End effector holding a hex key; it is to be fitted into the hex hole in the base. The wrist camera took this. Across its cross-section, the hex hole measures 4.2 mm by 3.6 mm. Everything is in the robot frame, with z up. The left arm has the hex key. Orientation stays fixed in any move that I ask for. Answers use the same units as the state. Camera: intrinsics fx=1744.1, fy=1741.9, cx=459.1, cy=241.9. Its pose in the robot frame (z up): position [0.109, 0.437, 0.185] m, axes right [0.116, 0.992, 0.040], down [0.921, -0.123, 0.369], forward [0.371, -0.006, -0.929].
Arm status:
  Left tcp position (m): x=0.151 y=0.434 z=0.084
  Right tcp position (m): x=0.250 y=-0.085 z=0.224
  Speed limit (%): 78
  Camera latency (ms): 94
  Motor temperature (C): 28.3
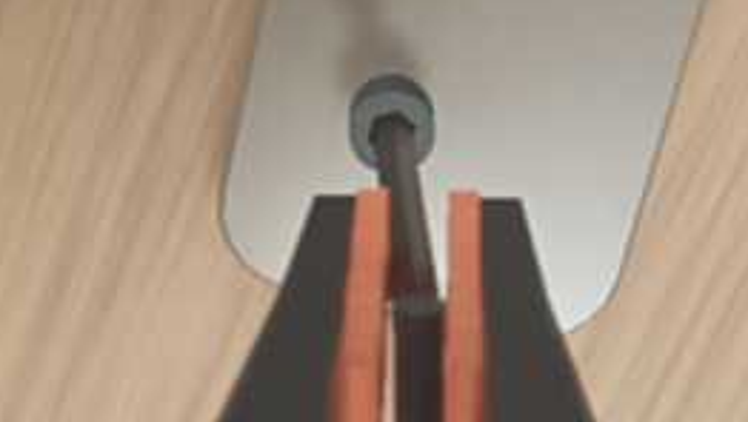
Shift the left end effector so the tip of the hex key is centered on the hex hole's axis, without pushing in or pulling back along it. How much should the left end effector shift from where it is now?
x=0.001 y=0.000 z=0.000
